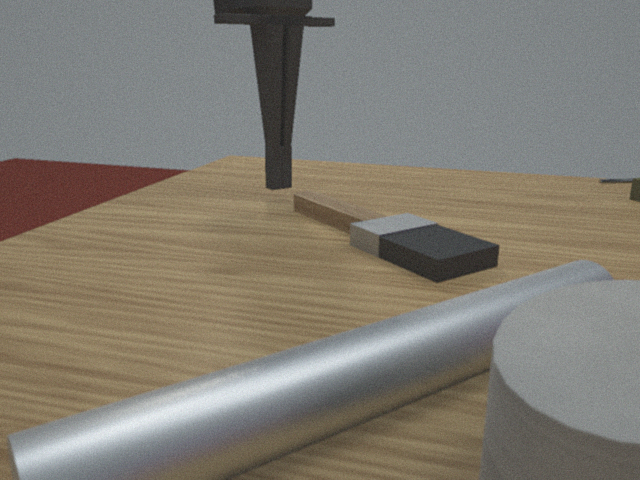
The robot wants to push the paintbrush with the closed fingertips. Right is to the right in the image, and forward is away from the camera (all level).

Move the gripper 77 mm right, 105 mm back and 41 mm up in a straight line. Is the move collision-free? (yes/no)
yes
